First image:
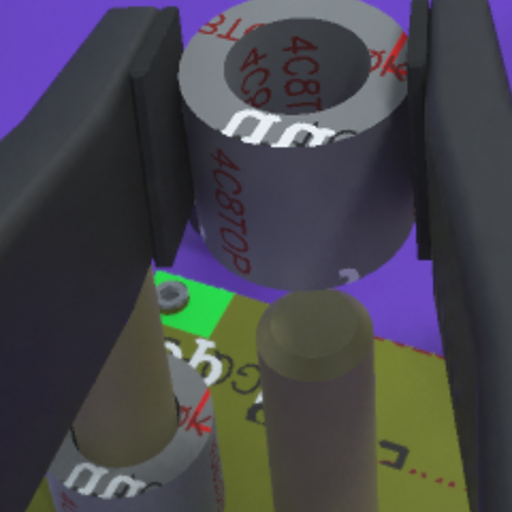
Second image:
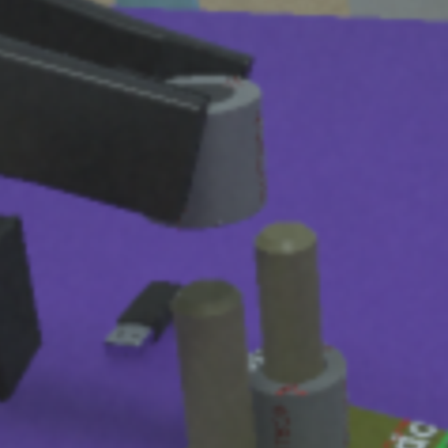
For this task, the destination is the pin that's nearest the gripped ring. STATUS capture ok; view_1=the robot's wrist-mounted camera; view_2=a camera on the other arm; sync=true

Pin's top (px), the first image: [314, 322]
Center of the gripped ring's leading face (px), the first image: [307, 208]
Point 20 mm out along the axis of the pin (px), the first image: [306, 208]
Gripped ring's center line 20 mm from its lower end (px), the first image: [298, 75]
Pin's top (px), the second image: [206, 290]
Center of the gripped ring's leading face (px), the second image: [203, 203]
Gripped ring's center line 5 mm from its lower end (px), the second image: [201, 179]
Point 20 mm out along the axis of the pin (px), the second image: [196, 196]
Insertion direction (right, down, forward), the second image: [0.05, 0.92, 0.38]
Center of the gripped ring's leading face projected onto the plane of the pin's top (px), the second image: [212, 290]
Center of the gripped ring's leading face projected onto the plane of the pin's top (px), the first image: [314, 314]

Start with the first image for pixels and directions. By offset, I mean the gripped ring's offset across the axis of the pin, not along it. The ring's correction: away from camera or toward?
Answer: Toward the camera.

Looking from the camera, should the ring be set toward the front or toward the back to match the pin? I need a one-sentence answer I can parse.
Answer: It should be set toward the front.

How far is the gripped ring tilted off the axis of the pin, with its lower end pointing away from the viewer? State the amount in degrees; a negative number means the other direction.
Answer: -0.5

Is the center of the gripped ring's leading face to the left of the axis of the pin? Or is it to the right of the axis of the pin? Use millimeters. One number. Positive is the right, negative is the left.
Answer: 0.1

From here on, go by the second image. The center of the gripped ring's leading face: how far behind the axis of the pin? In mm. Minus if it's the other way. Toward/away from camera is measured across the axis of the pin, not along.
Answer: -0.4
